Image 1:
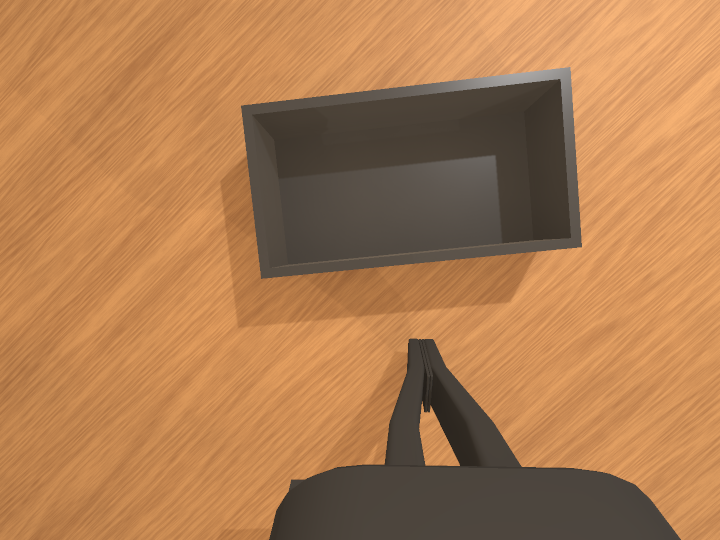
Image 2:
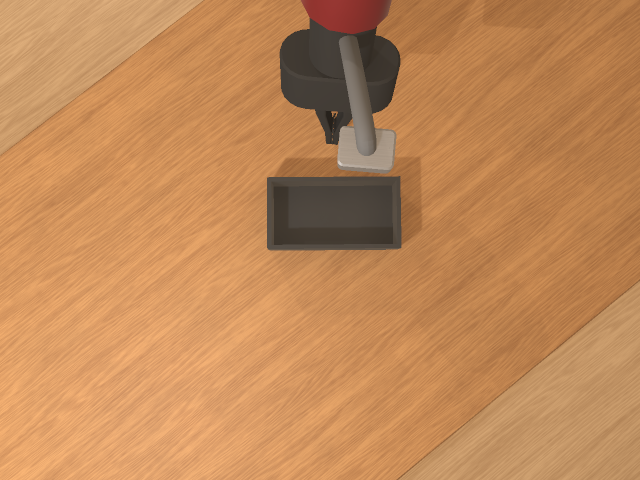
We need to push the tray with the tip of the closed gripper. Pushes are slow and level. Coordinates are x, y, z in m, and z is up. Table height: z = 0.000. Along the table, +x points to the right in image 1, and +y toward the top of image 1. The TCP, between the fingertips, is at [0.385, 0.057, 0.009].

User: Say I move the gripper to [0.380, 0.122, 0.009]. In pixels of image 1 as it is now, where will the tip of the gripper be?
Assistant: [410, 220]

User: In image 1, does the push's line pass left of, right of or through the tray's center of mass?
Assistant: Through it

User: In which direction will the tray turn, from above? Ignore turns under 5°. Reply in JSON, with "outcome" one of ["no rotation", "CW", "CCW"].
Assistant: {"outcome": "no rotation"}
